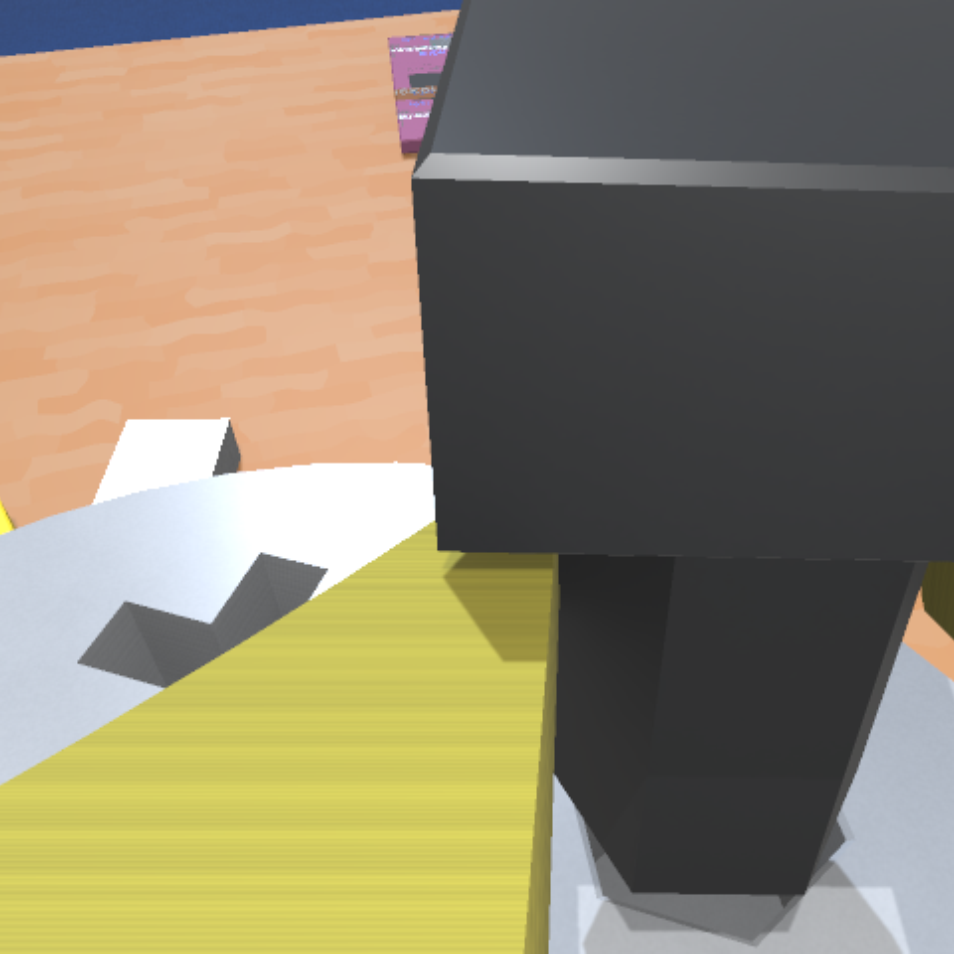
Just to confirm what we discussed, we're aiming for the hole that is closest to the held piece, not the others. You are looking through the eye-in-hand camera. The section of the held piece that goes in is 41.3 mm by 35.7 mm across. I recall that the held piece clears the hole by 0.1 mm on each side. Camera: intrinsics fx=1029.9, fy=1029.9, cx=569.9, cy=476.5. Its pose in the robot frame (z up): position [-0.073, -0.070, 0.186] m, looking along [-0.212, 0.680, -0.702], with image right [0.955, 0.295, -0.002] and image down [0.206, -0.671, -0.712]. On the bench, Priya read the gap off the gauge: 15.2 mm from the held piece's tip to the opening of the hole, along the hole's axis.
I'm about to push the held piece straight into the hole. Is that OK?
Not yet. Swing the held piece's rear end 6 degrees nearer to the camera, pivoting on its leading end. Turn it 17 degrees clockwise, as seen from its rear end. Shift the held piece 1 mm to the right and 5 mm further from the camera. Then guide it straight in.
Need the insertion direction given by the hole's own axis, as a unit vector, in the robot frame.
[0.00, 0.00, -1.00]
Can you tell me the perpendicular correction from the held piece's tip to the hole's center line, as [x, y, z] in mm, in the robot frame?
[0.7, 4.9, 0.0]
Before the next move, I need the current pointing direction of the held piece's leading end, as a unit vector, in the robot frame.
[0.00, -0.10, -1.00]
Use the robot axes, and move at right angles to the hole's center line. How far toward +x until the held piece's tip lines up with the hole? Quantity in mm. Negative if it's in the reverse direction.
1
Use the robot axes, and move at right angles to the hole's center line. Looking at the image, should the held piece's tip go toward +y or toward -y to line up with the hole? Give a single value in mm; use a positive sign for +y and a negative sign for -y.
5
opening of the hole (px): (704,797)
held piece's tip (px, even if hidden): (702,772)
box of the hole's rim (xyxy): [573, 685, 840, 932]
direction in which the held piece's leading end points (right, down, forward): [-0.03, 0.77, 0.63]
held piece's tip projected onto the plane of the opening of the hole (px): (692,826)
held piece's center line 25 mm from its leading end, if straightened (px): (721,662)
